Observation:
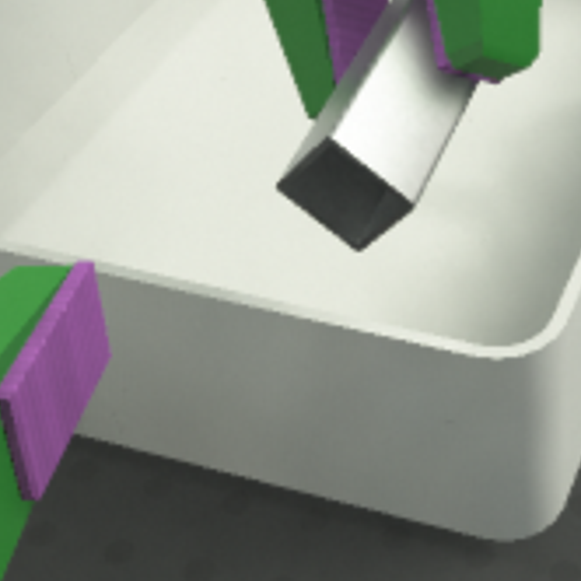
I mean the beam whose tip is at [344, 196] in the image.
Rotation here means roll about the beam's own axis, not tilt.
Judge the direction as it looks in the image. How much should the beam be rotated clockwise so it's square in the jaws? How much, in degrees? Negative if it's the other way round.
15
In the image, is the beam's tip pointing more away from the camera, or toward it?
toward
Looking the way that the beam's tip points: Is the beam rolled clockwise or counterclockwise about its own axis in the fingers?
clockwise
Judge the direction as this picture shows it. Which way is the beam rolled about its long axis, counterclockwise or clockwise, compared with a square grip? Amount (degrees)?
15 deg counterclockwise
